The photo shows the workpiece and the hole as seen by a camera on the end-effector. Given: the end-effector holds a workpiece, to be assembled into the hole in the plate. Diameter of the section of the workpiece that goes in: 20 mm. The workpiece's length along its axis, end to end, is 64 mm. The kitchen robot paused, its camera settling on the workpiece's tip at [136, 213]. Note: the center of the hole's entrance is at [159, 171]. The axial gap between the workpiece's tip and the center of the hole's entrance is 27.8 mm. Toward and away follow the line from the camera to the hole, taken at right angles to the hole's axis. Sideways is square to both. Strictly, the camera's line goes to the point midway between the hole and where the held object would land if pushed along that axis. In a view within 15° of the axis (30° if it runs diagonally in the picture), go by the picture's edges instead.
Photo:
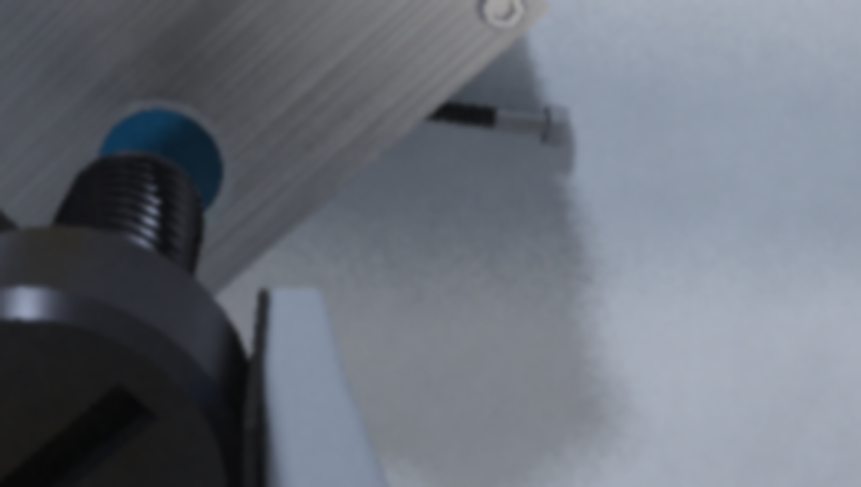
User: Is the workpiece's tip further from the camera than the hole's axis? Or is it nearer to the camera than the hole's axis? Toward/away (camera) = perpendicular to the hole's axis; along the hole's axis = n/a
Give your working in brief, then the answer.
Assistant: Tip at [136, 213], hole at [159, 171]
Gap along the axis ≈ 27.8 mm
Pushed straight in, it lands at [160, 144]
Its miss has a component of 25.8 px nearer to the camera
Scale that way ≈ 5.82 px/mm
Offset = 25.8 / 5.82 = 4.4 mm
Answer: Nearer
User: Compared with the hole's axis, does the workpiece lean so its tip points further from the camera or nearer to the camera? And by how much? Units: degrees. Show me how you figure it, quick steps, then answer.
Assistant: Tip at [136, 213]
50 mm back along its center line: [71, 399]
If it were straight, that would be at [71, 399]
The difference has a component of 0.0 px further from the camera
At about 7.95 px/mm, that's 0.0 / 7.95 = 0.0 mm
Its tail end leans asin(0.0 / 50) = 0° that way
Answer: 0°
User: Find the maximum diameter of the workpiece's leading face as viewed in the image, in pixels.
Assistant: 131 px
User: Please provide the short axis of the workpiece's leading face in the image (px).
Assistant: 117 px
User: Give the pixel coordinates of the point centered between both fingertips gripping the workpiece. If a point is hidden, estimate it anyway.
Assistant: [87, 347]
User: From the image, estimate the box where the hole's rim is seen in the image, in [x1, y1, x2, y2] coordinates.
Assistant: [96, 111, 222, 230]
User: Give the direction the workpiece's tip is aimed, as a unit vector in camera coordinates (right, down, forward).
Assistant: [-0.04, -0.23, 0.97]
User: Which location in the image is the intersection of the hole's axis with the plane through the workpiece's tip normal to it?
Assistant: [135, 243]
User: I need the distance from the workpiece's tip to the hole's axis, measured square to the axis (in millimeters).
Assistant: 4.6 mm
